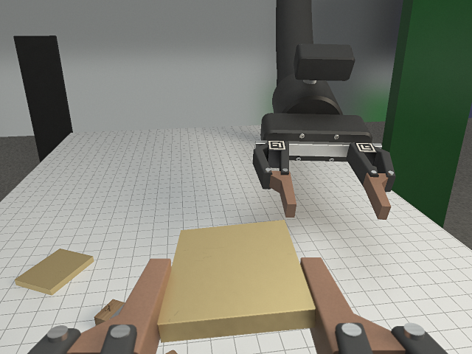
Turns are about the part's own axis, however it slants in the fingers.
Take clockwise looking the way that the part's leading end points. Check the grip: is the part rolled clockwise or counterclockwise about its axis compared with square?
counterclockwise
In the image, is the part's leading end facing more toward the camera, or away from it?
away
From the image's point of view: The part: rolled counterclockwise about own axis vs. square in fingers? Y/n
yes
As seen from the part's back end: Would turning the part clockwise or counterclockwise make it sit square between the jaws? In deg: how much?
5.3° clockwise
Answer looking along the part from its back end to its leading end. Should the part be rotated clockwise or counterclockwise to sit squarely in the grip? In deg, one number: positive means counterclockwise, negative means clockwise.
-5.3
